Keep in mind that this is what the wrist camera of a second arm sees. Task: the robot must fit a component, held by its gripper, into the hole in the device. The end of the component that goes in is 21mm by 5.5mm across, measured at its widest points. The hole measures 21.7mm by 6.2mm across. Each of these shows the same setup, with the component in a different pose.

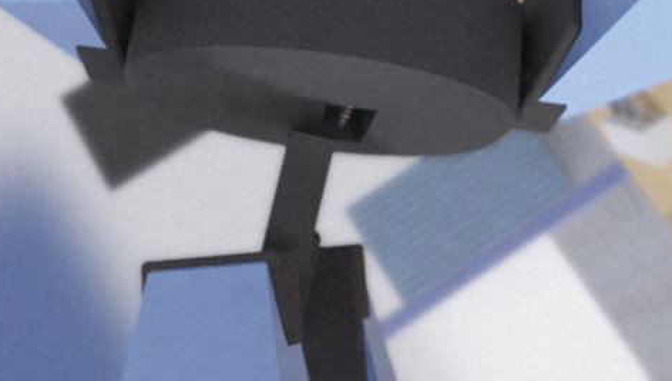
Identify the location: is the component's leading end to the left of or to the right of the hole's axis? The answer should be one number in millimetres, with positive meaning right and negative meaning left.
-4.1
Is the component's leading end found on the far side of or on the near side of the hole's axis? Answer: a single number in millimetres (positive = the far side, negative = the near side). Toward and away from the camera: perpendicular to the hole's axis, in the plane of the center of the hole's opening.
-3.2
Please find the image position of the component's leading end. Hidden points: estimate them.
[311, 133]

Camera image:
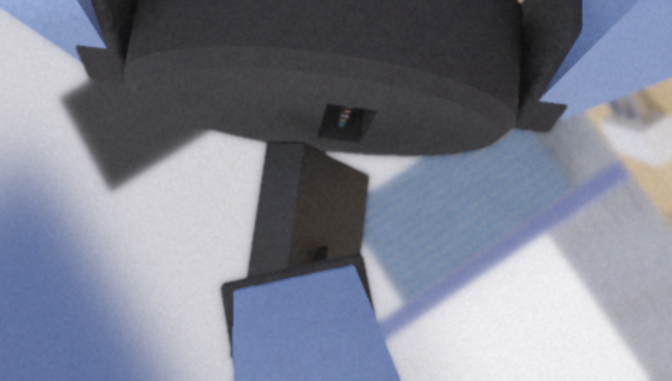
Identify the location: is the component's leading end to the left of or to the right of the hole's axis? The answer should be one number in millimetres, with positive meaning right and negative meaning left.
-2.5
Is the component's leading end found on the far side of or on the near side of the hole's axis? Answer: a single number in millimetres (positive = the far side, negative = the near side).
6.0
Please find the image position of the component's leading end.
[321, 158]

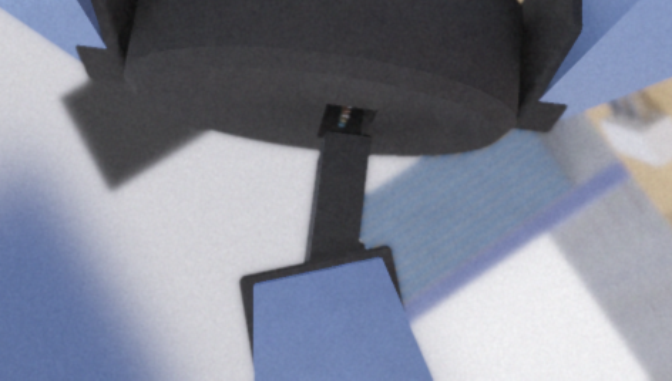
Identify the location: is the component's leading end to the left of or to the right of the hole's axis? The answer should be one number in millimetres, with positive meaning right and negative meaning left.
0.0
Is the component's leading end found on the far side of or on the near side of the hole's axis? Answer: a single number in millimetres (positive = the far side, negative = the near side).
0.0
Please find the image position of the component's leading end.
[342, 147]

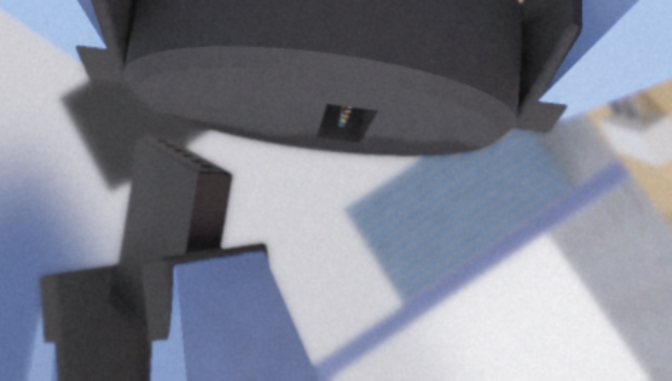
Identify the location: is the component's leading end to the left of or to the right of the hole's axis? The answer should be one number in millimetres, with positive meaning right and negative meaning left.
-21.1
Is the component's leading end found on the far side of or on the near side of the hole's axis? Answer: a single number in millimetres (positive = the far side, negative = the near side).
17.3
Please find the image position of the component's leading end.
[183, 153]

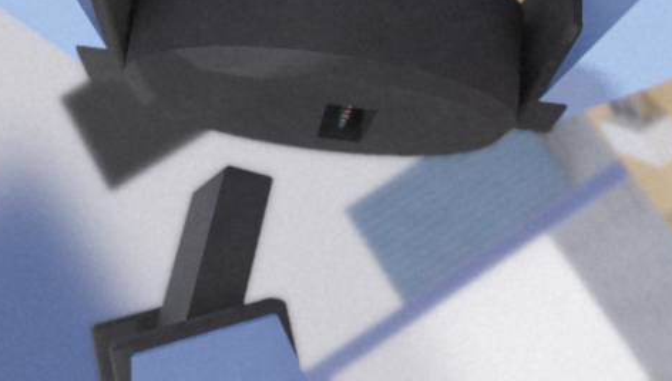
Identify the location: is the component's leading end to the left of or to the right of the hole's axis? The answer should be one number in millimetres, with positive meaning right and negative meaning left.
-13.0
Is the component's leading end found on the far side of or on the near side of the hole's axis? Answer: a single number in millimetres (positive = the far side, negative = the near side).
-7.2
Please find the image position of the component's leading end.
[230, 183]
